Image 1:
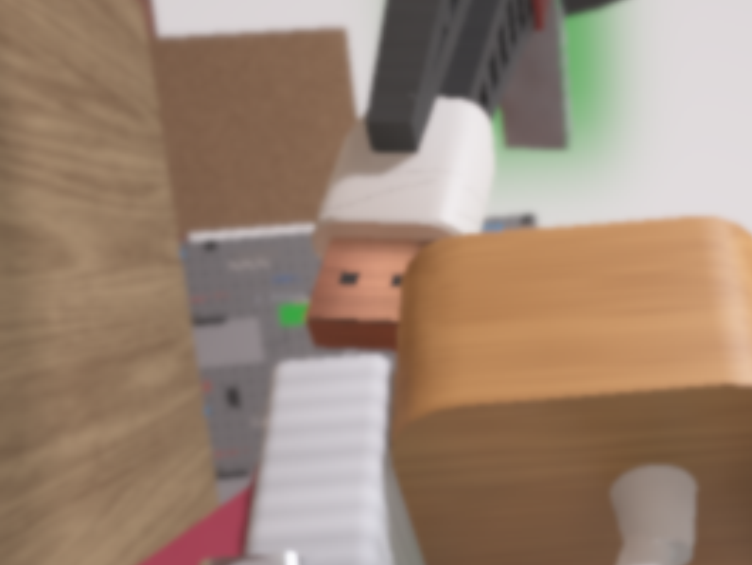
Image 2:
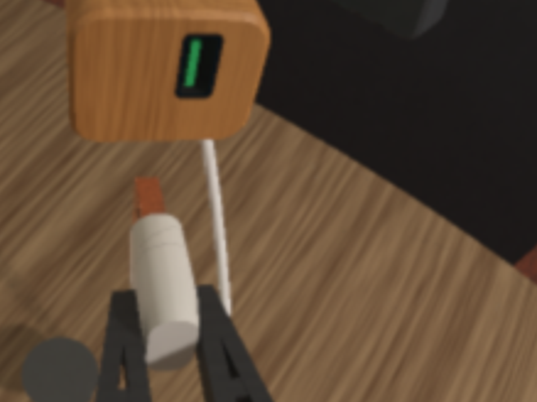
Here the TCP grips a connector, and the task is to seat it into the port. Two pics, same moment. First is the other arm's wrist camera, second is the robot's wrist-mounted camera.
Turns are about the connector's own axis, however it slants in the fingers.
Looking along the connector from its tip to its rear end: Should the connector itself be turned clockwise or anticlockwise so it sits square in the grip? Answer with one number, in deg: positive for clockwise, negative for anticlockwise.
0
